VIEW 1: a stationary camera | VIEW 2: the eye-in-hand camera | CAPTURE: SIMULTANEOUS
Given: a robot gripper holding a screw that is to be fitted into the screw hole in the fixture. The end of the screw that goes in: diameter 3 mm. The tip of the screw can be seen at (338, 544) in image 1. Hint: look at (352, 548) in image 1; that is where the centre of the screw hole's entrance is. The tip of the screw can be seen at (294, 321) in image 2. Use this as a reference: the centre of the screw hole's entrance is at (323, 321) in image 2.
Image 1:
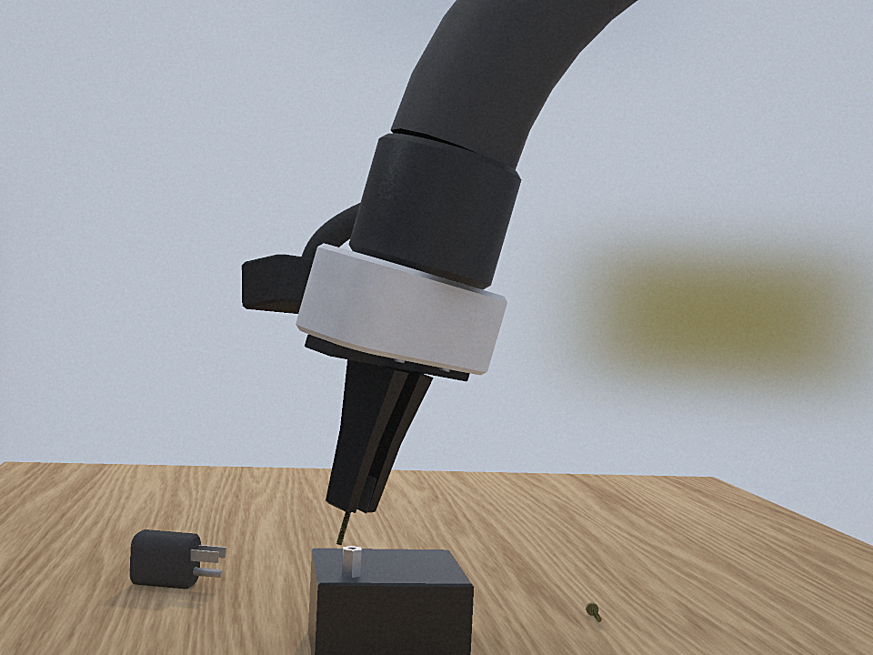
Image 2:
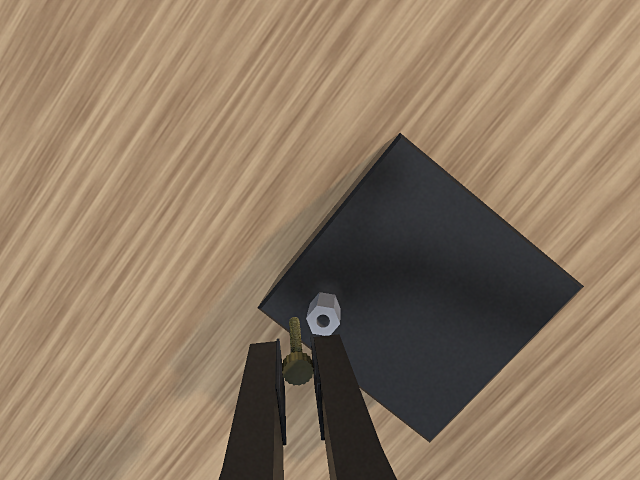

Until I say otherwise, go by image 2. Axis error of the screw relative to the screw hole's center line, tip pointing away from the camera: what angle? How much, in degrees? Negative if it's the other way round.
-8
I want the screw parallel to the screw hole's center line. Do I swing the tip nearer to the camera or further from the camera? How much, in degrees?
8° further
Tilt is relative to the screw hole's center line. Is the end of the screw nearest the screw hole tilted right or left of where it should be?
left
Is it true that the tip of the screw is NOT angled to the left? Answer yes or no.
no
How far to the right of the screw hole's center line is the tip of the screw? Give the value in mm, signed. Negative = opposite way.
-8
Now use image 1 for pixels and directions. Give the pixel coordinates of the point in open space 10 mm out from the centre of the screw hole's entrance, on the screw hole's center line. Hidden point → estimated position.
(353, 527)
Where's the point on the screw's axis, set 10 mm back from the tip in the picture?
(344, 524)
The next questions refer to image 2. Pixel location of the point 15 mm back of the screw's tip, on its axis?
(296, 353)
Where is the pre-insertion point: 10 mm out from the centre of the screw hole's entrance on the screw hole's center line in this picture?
(321, 335)
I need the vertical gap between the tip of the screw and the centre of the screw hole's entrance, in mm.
3
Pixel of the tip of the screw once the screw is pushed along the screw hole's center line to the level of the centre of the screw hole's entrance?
(295, 317)
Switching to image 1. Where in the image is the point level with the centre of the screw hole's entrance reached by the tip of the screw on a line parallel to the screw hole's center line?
(338, 550)
